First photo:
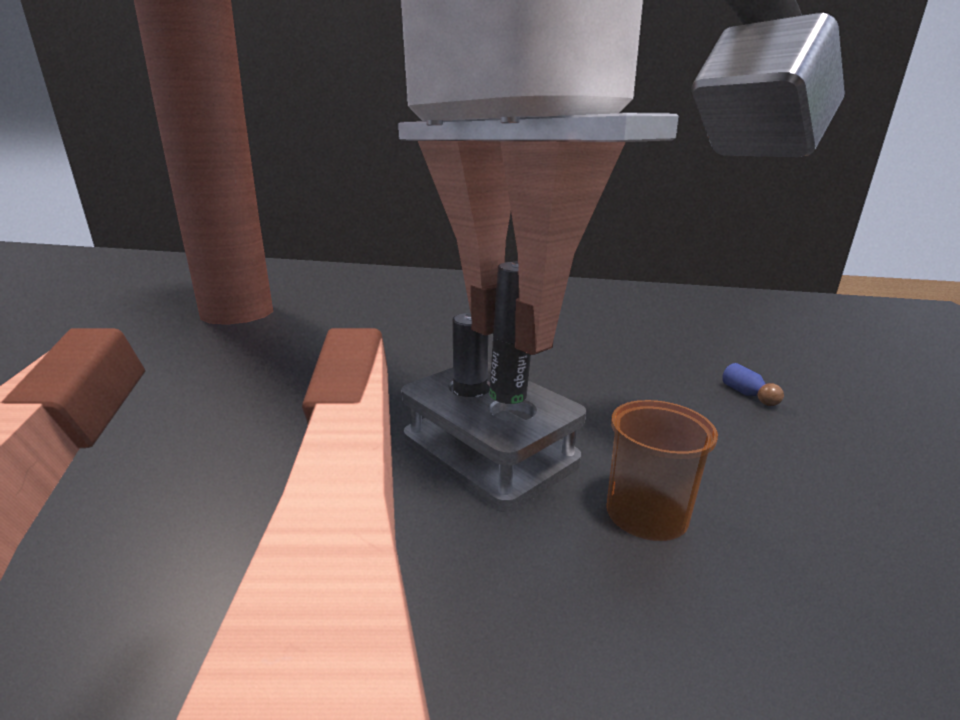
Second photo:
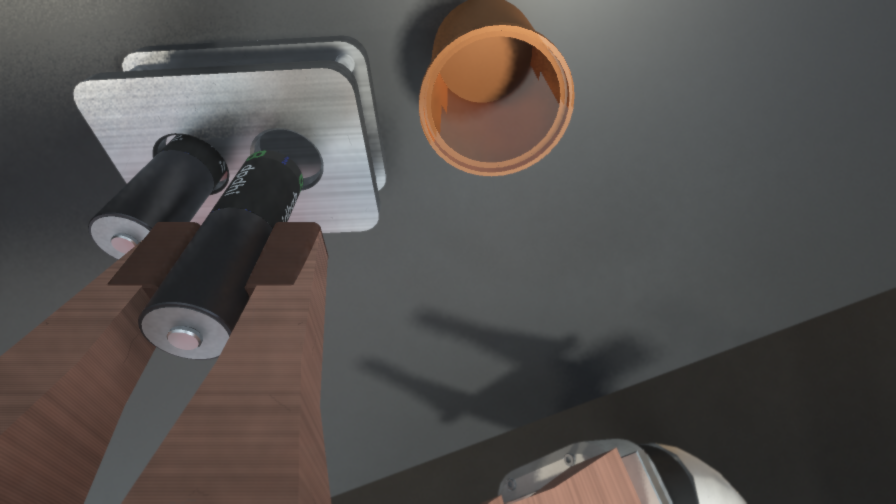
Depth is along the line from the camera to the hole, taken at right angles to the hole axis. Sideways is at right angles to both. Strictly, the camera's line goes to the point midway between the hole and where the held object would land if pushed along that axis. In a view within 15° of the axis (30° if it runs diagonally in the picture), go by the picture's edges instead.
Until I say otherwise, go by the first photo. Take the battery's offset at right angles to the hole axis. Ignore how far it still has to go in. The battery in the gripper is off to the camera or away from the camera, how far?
Away from the camera, 0.8 mm.
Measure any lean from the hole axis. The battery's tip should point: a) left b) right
b
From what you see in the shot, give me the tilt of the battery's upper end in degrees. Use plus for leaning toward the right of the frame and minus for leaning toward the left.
2°
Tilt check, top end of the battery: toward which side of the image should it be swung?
Left
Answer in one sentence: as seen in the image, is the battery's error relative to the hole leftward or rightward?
Its error is leftward.
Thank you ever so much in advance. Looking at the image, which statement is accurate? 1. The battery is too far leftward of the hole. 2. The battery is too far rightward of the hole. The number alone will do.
1
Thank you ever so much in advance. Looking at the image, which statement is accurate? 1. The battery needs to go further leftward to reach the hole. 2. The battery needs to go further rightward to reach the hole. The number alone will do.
2
